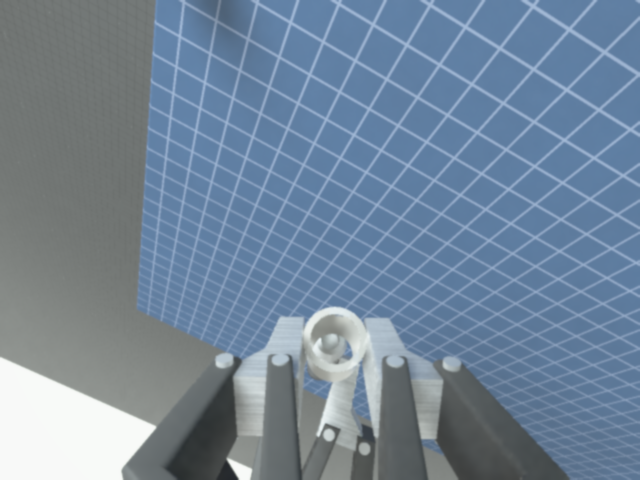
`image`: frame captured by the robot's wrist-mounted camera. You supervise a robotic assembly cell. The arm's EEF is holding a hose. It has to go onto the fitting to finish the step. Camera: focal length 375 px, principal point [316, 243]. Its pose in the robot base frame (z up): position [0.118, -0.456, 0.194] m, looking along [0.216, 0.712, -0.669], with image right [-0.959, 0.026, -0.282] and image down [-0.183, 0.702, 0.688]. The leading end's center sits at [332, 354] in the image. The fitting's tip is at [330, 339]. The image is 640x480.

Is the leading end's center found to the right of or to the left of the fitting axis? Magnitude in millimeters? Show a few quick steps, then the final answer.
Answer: Leading end at [332, 354], fitting at [330, 339]
Gap along the axis ≈ 6.3 mm
Pushed straight on, it lands at [331, 356]
Its miss has a component of 1.0 px to the right
Scale that way ≈ 2.39 px/mm
Offset = 1.0 / 2.39 = 0.4 mm
=> 0.4 mm right

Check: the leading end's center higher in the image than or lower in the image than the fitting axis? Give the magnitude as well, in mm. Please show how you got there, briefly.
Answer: Leading end at [332, 354], fitting at [330, 339]
Gap along the axis ≈ 6.3 mm
Pushed straight on, it lands at [331, 356]
Its miss has a component of 16.7 px toward the bottom of the picture
Scale that way ≈ 2.46 px/mm
Offset = 16.7 / 2.46 = 6.8 mm
=> 6.8 mm lower

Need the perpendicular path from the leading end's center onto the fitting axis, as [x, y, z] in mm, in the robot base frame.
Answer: [2.1, -2.4, -6.0]

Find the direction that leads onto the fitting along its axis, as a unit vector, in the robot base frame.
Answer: [0.16, 0.93, -0.32]

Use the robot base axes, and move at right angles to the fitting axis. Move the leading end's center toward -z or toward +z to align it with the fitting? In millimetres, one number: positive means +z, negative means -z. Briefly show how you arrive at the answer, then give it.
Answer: Move to the right ≈ -0.4 mm, along [-0.95, 0.06, -0.29]
Move toward the bottom of the picture ≈ -6.8 mm, along [-0.26, 0.35, 0.90]
z: -0.4 × -0.29 + -6.8 × 0.9 = -6.0 mm
=> -6.0

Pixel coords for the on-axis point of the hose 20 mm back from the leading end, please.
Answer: [334, 345]

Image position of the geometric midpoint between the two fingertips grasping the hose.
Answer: [334, 341]

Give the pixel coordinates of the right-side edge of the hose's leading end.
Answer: [358, 354]

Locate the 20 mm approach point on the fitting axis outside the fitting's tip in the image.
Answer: [333, 330]

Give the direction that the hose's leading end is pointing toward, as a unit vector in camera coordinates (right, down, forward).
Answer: [0.01, 0.43, 0.90]

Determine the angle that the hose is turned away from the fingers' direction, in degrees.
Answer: 42

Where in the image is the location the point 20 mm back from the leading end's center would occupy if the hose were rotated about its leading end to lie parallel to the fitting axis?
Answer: [336, 346]
